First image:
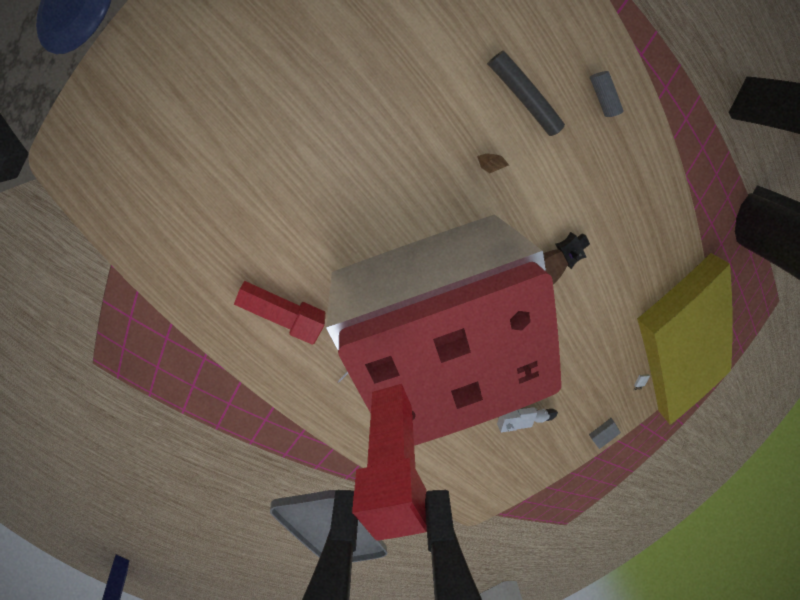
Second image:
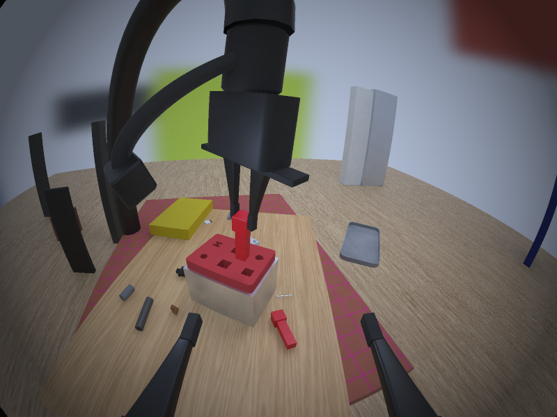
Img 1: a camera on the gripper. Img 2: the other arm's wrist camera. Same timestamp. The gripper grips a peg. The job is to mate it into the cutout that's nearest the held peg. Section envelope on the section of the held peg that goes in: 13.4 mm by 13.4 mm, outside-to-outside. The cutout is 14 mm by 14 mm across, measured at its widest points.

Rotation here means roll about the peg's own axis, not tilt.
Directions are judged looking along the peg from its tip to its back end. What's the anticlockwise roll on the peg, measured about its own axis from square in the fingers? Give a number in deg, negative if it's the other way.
-20
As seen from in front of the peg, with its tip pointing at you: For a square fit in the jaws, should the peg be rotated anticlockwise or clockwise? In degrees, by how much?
Anticlockwise, 20°
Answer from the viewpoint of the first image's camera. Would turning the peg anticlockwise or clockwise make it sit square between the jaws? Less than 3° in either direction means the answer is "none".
Clockwise
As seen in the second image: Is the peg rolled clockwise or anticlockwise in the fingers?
Anticlockwise
